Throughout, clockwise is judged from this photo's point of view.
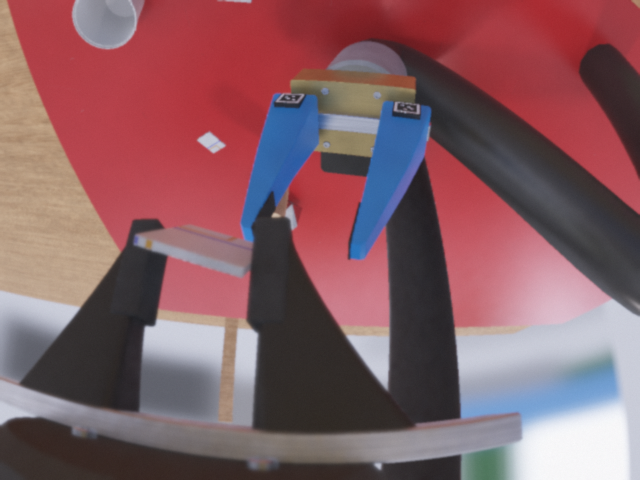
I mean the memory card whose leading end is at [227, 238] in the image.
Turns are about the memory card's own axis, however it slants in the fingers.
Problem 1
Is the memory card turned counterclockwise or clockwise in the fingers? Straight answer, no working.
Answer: Clockwise
